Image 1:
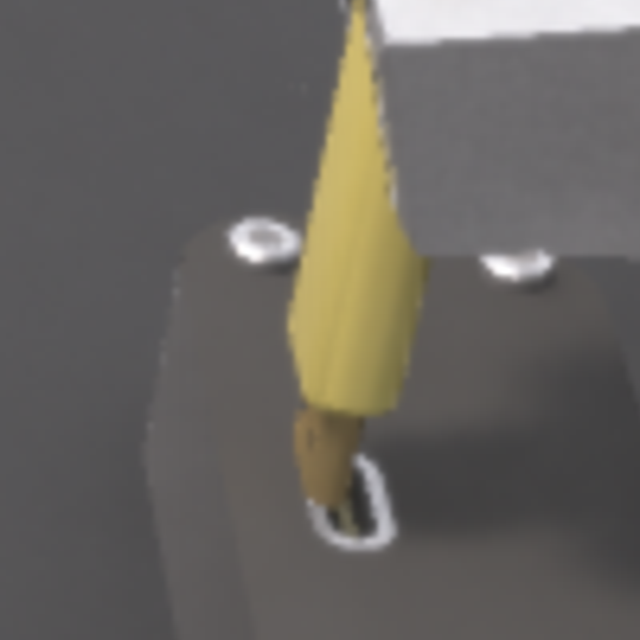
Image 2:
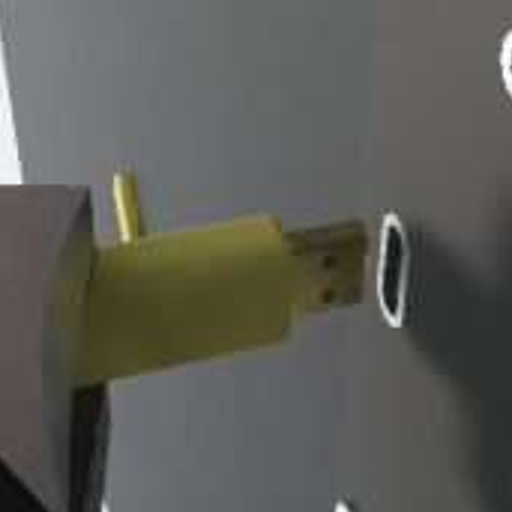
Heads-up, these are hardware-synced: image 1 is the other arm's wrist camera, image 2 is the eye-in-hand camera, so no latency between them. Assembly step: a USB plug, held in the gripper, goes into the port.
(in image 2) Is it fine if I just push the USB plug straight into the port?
No. Shift the USB plug 1.3 mm toward the bottom of the picture and 1.6 mm nearer to the camera. Then push it straight in.
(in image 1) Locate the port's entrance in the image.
[346, 499]
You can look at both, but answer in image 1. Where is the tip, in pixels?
[318, 471]
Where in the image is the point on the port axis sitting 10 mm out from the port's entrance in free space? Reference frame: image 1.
[379, 352]
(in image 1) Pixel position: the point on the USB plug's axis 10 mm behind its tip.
[351, 323]
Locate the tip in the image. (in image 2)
[361, 261]
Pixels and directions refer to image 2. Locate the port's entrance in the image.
[393, 271]
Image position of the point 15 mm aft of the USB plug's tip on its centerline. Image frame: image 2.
[182, 298]
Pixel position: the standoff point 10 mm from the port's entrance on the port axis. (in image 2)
[274, 296]
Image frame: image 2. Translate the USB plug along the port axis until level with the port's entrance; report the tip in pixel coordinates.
[382, 257]
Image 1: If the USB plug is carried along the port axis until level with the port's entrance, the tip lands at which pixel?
[312, 498]
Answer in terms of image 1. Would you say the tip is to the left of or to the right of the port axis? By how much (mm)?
Left, 2.0 mm
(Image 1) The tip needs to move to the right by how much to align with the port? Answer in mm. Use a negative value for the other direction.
+2.0
